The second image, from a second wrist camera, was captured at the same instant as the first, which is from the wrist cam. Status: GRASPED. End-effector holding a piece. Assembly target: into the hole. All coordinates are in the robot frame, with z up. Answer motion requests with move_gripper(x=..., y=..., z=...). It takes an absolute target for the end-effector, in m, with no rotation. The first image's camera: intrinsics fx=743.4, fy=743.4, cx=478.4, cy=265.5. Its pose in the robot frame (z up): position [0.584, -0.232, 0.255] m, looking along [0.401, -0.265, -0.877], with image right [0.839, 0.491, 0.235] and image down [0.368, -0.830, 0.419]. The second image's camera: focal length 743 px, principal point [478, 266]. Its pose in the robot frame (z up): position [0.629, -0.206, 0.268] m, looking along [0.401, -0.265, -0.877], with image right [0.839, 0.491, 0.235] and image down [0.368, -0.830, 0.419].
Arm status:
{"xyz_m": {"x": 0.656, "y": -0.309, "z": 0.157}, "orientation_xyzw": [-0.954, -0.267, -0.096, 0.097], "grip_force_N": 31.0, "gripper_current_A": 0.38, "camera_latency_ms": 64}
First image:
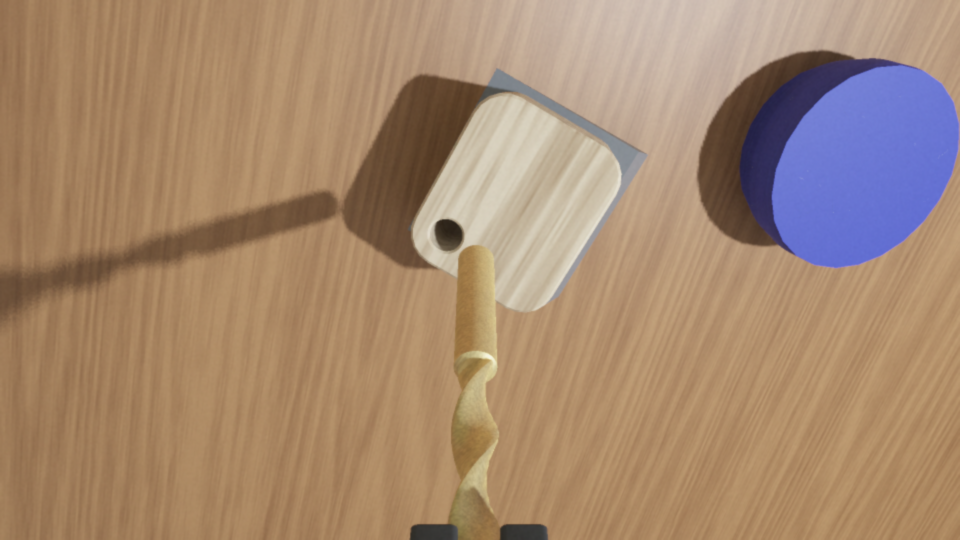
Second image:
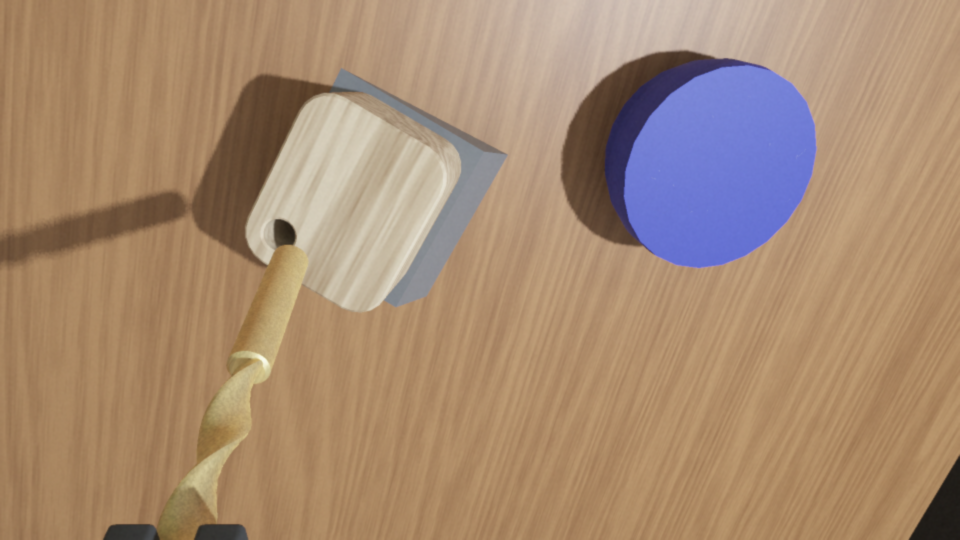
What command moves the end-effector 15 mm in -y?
move_gripper(x=0.656, y=-0.324, z=0.157)
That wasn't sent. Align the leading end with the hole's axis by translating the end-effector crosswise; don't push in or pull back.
move_gripper(x=0.645, y=-0.314, z=0.152)
